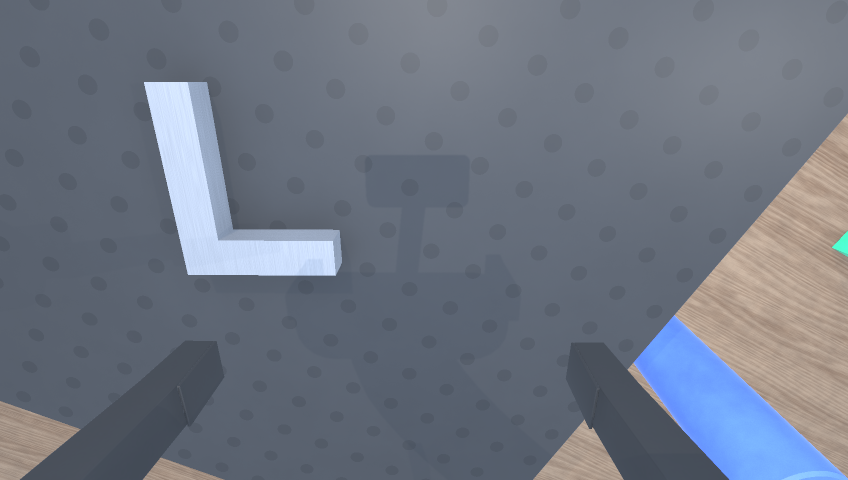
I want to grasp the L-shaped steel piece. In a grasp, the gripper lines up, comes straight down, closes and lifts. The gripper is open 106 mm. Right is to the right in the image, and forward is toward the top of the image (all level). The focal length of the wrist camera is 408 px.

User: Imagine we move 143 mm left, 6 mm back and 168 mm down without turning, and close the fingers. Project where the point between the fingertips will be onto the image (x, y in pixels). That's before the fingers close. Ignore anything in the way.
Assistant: [207, 213]

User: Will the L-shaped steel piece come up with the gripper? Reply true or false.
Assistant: true

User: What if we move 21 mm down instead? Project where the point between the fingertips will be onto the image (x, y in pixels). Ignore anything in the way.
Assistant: [398, 323]

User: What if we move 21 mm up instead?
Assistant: [387, 410]

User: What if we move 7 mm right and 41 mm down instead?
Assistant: [420, 294]
